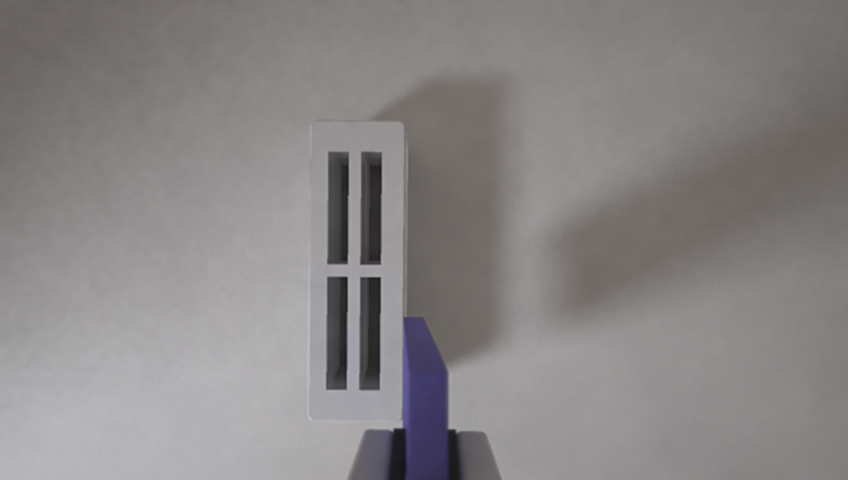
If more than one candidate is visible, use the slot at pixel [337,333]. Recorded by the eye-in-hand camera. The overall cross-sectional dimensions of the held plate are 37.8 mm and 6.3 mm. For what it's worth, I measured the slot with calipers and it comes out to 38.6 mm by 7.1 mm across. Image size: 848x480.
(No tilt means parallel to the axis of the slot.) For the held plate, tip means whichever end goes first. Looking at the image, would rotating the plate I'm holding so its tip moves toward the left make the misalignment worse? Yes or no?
Yes
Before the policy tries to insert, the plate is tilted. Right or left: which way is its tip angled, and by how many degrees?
Left, 2 degrees
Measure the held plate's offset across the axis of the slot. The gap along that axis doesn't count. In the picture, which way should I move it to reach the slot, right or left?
left
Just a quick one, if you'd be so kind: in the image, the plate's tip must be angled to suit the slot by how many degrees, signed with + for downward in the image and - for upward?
-3°
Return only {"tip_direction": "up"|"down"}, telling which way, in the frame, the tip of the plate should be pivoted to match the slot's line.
{"tip_direction": "up"}
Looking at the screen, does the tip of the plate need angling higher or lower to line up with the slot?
Higher
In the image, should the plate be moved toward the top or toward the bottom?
Top
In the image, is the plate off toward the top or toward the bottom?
Bottom
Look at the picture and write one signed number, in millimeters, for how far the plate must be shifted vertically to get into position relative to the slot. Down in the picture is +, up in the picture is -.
-11.5 mm
